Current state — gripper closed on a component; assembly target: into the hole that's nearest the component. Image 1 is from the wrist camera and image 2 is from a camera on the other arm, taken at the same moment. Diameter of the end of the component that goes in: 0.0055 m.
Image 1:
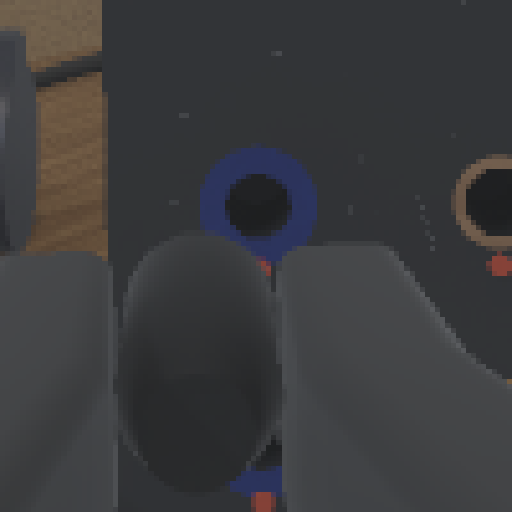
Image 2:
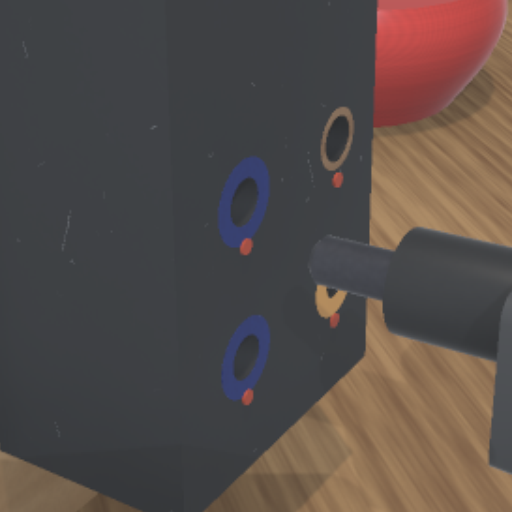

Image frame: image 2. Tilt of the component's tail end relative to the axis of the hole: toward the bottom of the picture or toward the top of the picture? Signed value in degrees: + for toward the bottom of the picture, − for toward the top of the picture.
-2
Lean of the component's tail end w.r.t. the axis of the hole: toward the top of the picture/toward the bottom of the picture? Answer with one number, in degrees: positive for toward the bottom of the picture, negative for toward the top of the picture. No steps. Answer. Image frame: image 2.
-2
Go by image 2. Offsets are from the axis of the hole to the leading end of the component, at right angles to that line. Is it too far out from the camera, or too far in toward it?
Too far in toward the camera, 4 mm.
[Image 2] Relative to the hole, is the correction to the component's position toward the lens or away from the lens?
Away from the lens
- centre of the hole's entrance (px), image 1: (258, 206)
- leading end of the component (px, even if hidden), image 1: (200, 267)
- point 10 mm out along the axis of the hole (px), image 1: (261, 240)
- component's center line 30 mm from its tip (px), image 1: (197, 390)
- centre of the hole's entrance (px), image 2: (244, 202)
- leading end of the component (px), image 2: (317, 258)
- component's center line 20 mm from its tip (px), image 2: (488, 300)
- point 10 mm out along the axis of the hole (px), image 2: (318, 222)
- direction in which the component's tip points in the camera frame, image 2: [-0.84, -0.19, 0.50]
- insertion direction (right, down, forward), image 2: [-0.84, -0.23, 0.48]
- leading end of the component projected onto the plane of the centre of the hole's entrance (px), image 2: (219, 229)
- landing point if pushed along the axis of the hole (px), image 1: (201, 222)
